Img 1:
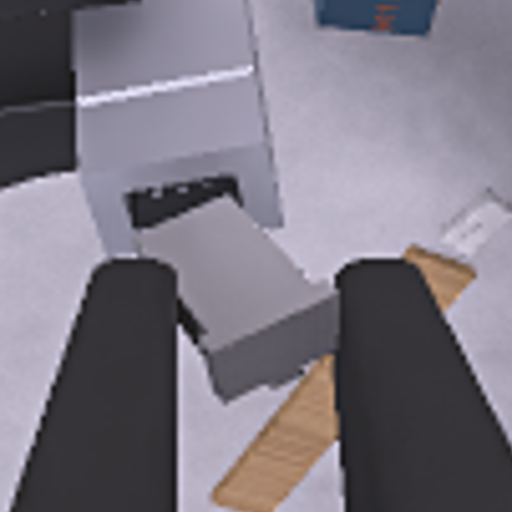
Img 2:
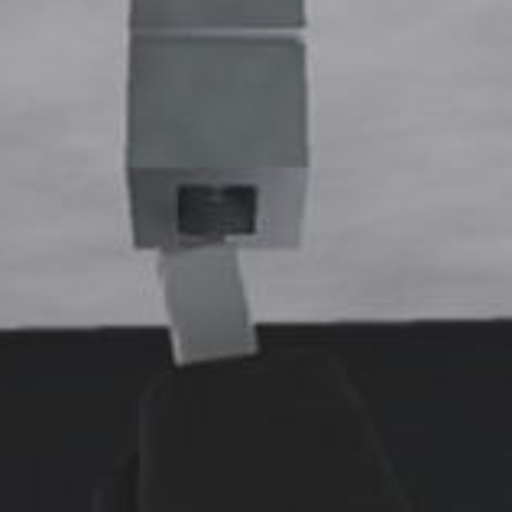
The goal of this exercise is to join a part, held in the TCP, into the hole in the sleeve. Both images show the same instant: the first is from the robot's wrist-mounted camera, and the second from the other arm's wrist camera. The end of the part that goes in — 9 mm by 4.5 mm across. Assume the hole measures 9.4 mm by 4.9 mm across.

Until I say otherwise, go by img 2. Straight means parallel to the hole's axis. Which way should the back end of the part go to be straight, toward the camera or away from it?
Toward the camera, by 23°.
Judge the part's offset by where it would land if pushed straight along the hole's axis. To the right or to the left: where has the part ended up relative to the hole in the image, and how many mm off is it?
To the left, 2 mm
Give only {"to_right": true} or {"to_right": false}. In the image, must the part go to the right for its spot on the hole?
{"to_right": true}
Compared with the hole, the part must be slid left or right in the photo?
Right
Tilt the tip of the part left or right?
Right
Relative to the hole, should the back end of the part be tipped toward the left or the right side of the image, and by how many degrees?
Toward the left side, 13 degrees
